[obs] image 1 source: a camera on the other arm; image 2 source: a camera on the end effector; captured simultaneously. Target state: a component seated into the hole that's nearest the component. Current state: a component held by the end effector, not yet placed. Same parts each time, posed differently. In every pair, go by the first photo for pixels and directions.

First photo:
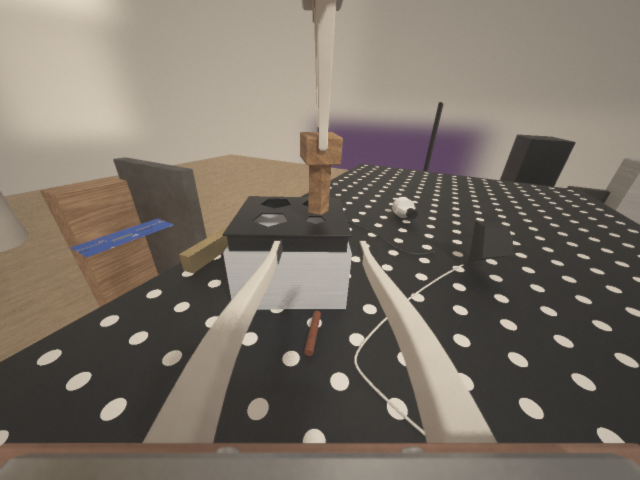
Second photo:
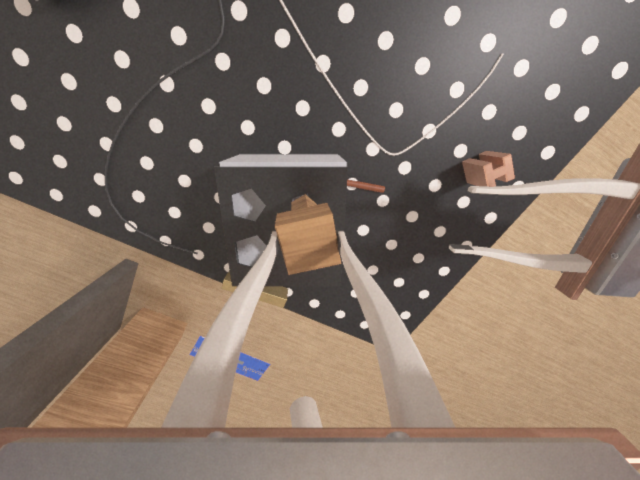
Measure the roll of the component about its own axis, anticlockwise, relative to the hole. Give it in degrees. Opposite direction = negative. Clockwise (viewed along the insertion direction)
+12
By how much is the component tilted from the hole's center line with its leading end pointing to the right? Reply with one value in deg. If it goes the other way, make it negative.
0
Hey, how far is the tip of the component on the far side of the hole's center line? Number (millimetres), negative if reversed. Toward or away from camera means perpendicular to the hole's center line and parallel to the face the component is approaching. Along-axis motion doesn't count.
-1
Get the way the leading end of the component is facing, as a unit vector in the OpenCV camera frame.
[-0.04, 0.85, 0.52]

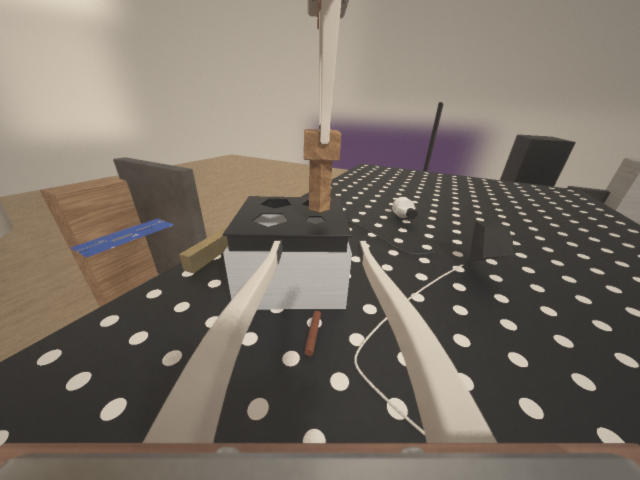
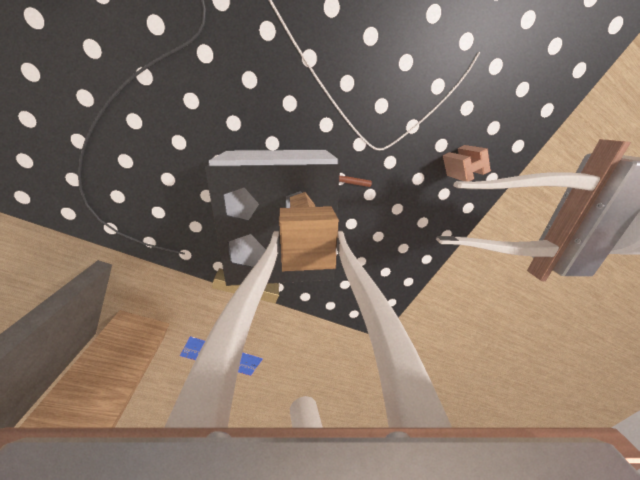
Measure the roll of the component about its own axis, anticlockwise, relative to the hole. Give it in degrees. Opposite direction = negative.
0
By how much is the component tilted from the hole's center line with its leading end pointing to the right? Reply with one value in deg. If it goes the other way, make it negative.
0
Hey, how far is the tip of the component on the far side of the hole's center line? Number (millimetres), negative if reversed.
-3
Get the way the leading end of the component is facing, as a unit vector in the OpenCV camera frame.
[-0.03, 0.88, 0.47]
